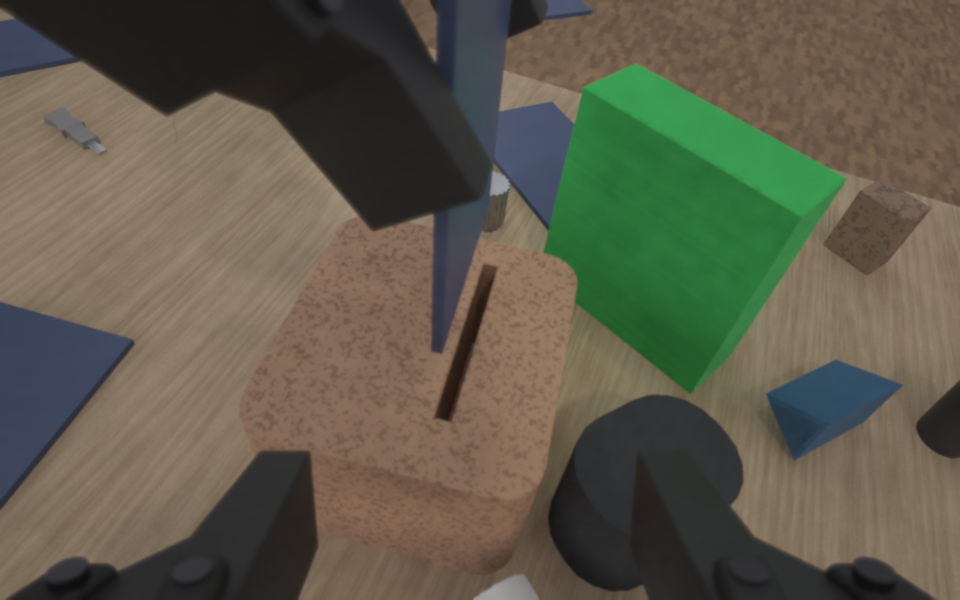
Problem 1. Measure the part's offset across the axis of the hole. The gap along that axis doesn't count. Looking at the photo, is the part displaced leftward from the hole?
Yes

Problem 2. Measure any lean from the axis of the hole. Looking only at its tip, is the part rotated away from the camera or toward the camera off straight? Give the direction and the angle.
Away from the camera, 3.3°

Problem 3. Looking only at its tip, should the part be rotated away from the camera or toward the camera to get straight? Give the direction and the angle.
Toward the camera, 3.3°

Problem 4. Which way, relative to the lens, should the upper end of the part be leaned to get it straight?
Away from the lens

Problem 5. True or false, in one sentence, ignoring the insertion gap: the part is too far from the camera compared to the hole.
True, it is too far from the camera.

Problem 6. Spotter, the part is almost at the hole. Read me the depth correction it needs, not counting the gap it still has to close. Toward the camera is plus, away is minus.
+11 mm

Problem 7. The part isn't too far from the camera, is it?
Yes, it is.
